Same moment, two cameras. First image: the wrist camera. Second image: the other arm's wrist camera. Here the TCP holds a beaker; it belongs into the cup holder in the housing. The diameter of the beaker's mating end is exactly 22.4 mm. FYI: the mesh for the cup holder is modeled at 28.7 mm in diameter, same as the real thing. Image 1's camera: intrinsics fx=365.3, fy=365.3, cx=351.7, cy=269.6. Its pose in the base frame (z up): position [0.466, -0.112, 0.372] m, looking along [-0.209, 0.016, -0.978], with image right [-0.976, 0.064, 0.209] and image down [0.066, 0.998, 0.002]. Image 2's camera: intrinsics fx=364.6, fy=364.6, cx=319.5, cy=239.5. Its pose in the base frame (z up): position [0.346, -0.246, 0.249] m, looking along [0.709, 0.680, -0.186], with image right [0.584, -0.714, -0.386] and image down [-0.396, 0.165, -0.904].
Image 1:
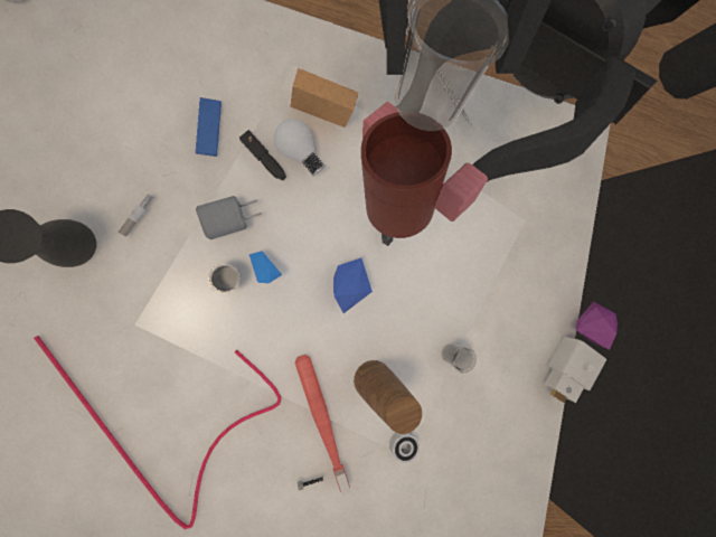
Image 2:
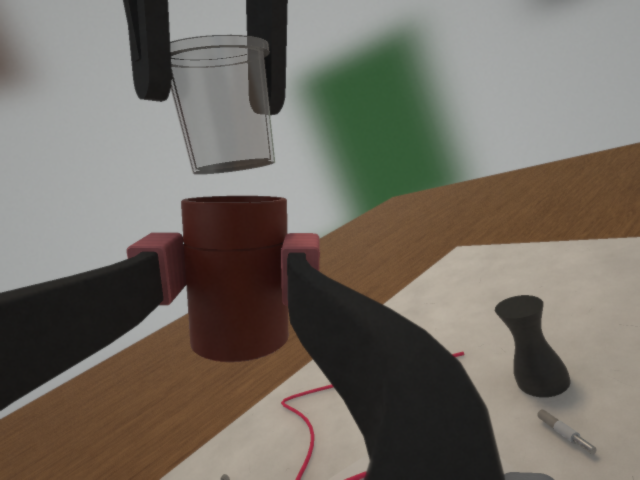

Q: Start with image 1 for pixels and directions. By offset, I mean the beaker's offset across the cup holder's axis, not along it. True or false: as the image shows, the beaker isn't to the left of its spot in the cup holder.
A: True

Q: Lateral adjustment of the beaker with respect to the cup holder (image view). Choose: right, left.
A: Left

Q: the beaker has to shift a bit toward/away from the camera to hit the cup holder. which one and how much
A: toward, 12.1 mm

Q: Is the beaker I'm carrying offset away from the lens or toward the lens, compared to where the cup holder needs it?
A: It's offset away from the lens.
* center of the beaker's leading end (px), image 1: (427, 102)
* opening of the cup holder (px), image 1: (405, 149)
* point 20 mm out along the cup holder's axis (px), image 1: (410, 110)
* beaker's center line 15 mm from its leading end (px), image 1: (442, 66)
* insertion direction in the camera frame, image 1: [0.08, 0.27, 0.96]
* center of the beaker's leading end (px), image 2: (234, 167)
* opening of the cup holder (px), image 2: (235, 198)
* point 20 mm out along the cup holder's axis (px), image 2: (233, 132)
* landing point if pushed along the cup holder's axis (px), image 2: (236, 202)
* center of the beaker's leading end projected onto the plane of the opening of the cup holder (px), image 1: (424, 121)

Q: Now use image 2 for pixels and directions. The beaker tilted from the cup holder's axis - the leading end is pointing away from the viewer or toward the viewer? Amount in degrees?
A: 5.5° away
